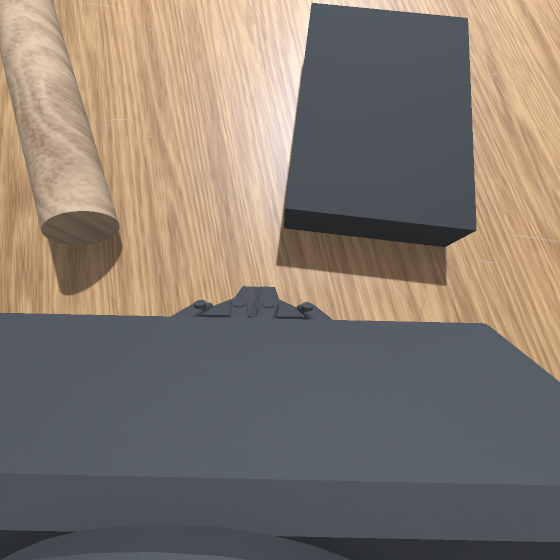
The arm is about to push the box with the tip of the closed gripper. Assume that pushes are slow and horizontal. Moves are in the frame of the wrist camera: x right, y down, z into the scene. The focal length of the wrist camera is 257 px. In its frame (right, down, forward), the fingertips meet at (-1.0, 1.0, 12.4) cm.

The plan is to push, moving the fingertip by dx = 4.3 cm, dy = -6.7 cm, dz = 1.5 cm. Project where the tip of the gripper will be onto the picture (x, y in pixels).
(341, 173)

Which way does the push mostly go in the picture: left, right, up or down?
up

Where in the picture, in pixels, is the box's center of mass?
(376, 122)

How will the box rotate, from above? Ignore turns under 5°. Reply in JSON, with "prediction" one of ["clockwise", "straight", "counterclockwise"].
{"prediction": "straight"}
